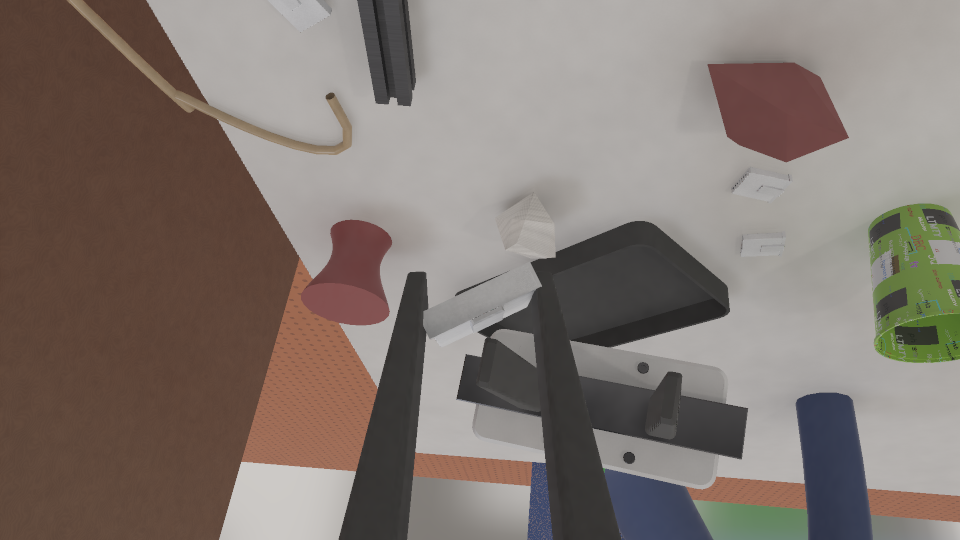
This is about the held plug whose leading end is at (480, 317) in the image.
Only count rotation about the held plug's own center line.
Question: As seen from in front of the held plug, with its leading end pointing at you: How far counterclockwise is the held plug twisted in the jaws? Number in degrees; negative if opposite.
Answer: -25
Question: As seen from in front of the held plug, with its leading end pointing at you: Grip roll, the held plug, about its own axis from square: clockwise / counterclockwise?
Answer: Clockwise
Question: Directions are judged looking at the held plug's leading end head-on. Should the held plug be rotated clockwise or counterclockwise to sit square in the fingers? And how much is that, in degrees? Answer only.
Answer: Counterclockwise, 25°
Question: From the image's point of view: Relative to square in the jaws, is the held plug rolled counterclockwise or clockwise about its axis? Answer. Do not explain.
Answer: Counterclockwise
